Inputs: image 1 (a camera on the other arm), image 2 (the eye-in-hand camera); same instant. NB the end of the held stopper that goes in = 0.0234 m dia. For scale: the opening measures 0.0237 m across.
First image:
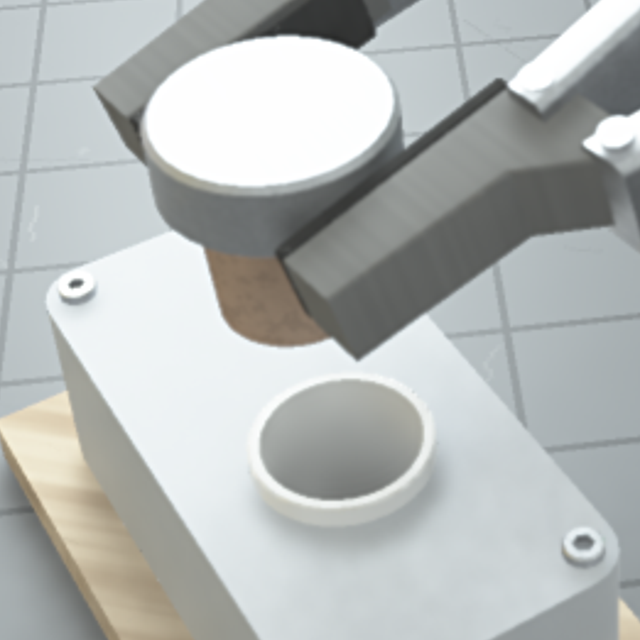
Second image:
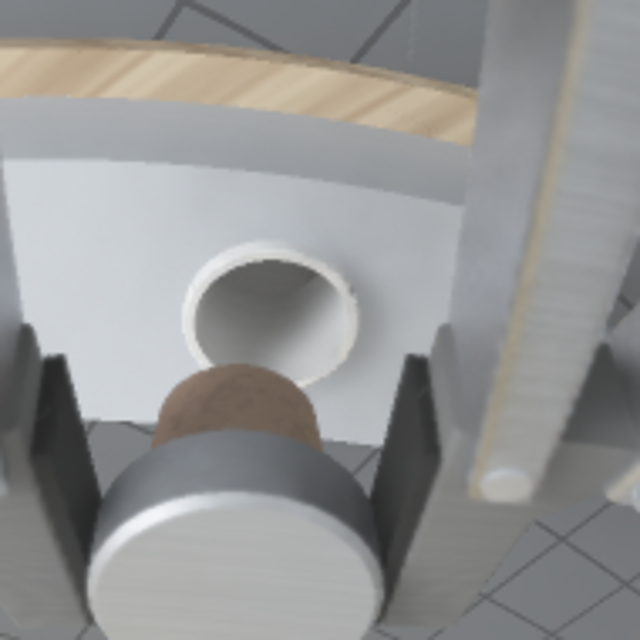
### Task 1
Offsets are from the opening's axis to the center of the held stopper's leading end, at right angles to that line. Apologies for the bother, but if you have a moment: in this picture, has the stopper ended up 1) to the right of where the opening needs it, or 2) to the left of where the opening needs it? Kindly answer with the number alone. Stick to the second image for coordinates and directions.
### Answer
2
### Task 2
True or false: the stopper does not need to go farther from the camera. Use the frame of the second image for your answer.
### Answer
True
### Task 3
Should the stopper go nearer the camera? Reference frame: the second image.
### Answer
Yes
